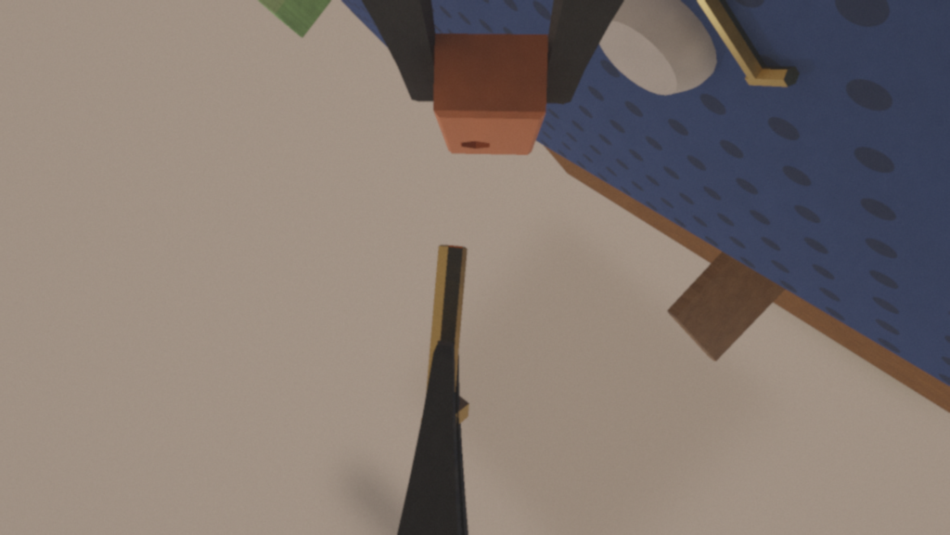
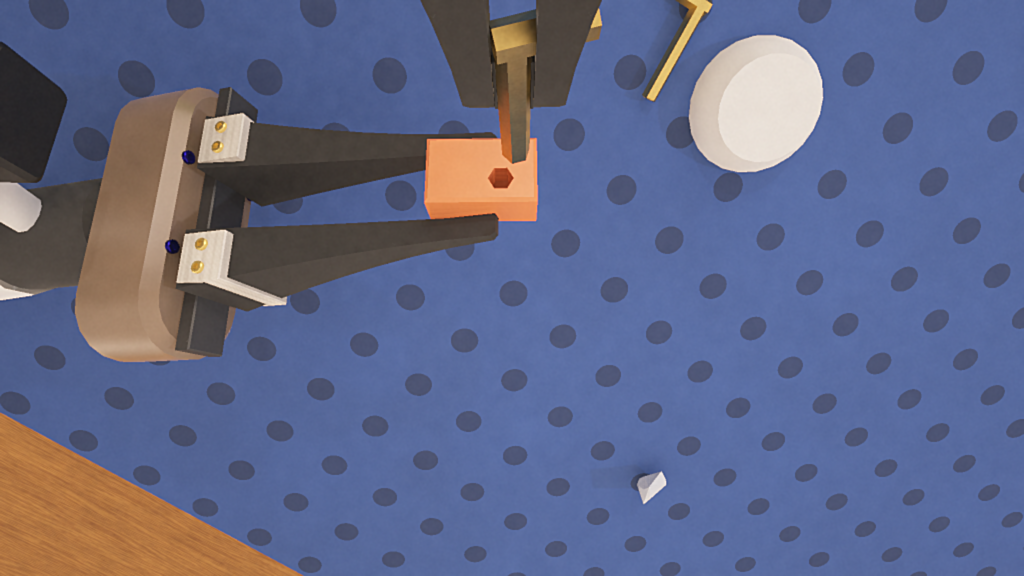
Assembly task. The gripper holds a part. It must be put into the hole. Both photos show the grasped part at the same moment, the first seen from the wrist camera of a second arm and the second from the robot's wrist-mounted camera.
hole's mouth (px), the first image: [475, 144]
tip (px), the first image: [453, 245]
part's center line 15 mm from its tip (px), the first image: [448, 305]
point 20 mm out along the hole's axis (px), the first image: [473, 228]
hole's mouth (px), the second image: [500, 178]
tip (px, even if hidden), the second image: [515, 152]
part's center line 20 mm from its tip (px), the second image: [514, 111]
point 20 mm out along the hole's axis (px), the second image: [498, 143]
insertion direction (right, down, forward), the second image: [0.02, 0.28, 0.96]
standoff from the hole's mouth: 24.2 mm
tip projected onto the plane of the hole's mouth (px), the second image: [516, 193]
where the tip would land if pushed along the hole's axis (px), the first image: [455, 149]
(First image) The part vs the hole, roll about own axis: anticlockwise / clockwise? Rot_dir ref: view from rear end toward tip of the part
anticlockwise
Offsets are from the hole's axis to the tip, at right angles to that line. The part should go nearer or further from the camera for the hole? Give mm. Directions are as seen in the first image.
Nearer, 5.1 mm.
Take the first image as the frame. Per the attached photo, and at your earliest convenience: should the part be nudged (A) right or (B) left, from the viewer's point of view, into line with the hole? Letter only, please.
A
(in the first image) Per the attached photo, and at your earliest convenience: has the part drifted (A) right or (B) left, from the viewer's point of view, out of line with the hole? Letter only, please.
B
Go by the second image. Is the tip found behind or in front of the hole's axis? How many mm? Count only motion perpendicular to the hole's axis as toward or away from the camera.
5.3 mm in front
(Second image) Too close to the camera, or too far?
Too close.
